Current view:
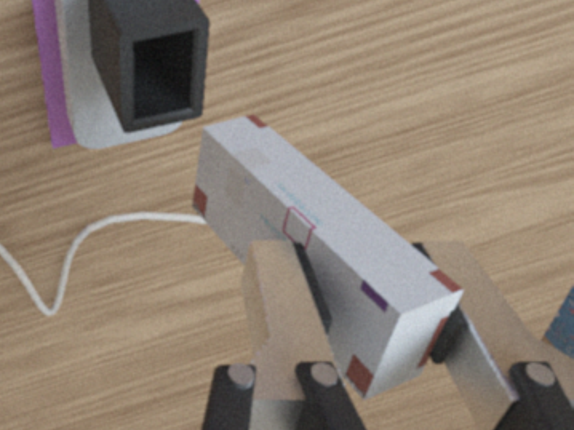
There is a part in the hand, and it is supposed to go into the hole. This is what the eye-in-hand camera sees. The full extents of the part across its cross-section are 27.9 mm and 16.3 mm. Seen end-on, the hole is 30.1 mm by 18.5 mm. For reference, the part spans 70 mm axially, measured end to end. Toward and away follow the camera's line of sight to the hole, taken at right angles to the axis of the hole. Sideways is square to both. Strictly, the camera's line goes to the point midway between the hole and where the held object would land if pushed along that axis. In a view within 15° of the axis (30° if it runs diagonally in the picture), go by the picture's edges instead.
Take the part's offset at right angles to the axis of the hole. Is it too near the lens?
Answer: No

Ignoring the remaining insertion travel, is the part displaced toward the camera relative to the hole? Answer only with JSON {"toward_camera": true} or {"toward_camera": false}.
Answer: {"toward_camera": false}

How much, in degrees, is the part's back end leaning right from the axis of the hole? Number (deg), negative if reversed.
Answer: 13

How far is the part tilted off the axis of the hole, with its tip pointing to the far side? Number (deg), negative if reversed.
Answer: 1

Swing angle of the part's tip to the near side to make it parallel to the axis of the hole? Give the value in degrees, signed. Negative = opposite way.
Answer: 1

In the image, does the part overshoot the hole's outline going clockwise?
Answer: Yes.
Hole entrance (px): (164, 79)
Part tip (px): (221, 161)
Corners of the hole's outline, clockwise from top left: (133, 44), (195, 31), (191, 110), (135, 122)
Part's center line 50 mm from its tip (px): (344, 282)
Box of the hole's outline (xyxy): [133, 31, 195, 122]
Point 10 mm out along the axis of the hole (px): (174, 99)
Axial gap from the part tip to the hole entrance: 29.3 mm
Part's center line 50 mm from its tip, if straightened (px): (303, 308)
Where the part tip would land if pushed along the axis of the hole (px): (186, 98)
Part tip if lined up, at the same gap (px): (198, 142)
